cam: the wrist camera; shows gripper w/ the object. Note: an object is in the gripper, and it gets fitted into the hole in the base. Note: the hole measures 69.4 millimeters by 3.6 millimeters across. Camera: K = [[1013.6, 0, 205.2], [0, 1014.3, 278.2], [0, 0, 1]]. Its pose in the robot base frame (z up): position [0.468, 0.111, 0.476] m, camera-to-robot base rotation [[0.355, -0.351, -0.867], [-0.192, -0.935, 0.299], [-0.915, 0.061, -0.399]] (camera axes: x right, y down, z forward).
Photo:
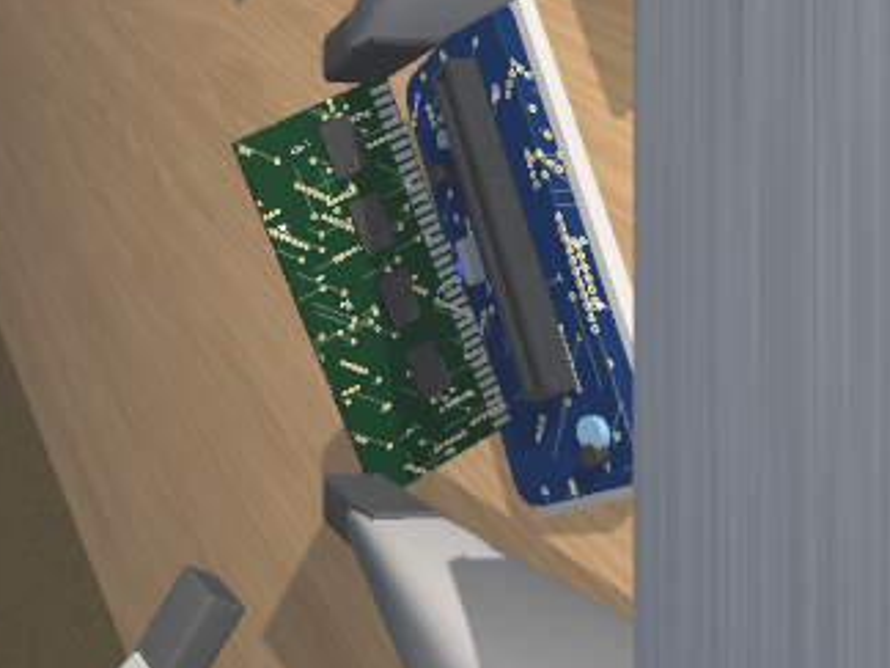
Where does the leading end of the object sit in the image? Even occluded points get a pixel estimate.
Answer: (449, 253)

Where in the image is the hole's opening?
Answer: (484, 223)

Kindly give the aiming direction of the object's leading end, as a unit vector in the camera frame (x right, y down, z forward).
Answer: [0.86, -0.42, 0.29]

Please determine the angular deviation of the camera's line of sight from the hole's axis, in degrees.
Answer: 55 degrees

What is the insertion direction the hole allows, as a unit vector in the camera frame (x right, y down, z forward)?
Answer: [0.94, -0.09, 0.33]

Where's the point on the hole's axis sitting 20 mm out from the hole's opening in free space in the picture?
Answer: (398, 231)

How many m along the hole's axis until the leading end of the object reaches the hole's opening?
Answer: 0.0227 m

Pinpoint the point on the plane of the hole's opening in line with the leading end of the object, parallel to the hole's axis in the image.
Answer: (555, 243)

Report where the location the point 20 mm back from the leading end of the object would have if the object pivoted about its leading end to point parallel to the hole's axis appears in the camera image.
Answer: (348, 263)

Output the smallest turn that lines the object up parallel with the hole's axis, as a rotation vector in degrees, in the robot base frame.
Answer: [-19, 8, -1]

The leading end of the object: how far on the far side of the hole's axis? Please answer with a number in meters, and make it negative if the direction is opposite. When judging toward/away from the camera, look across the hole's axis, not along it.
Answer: -0.0215

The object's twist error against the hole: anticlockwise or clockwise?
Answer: The twist error is clockwise.

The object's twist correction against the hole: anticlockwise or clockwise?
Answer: The twist correction is anticlockwise.

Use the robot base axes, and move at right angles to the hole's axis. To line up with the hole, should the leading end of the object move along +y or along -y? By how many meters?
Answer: +y, 0.0120 m

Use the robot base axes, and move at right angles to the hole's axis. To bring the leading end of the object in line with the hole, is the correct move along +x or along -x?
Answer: -x

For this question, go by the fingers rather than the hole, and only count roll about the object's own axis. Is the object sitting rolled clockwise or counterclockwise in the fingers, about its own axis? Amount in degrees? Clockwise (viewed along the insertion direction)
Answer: Clockwise, 4 degrees

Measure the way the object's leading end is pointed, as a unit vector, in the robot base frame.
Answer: [0.21, 0.32, -0.93]

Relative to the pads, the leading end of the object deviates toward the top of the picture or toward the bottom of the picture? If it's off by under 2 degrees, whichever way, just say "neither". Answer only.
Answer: Up

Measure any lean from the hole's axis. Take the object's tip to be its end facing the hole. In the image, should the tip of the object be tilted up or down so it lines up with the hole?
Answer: down

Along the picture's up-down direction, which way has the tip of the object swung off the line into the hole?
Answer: Upward

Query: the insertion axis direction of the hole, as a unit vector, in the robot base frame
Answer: [0.08, 0.00, -1.00]

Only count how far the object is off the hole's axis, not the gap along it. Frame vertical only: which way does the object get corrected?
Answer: Toward the top
